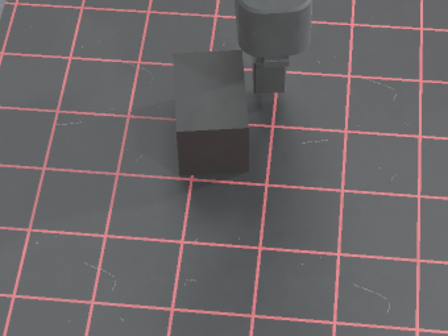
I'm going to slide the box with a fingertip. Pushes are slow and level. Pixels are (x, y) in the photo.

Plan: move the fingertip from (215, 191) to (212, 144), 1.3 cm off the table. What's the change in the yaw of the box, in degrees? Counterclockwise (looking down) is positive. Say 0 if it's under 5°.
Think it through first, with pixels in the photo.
In the photo, it goes mostly up.
The center of mass is at (210, 112). Projected to the push's height, it's at (211, 122).
The push's line passes through the center of mass.
Pushing up, through the center of mass, slides it with almost no turn.
Answer: 0
